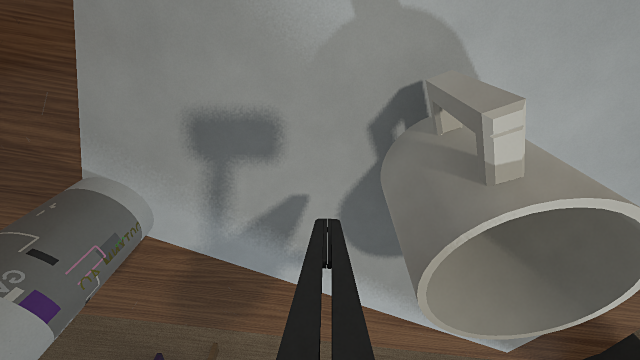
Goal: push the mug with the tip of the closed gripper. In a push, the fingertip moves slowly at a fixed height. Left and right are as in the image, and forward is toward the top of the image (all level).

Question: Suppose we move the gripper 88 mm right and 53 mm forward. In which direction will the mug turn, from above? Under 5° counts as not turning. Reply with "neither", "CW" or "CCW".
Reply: CW

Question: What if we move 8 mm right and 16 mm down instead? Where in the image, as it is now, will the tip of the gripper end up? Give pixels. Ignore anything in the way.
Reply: (342, 201)

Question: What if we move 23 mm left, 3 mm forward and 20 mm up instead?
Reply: (271, 248)

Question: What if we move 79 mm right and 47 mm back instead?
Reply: (463, 287)

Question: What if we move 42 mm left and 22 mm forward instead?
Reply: (232, 182)

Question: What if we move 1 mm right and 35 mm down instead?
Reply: (330, 182)

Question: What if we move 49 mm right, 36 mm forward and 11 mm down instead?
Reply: (441, 144)

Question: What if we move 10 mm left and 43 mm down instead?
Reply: (312, 175)
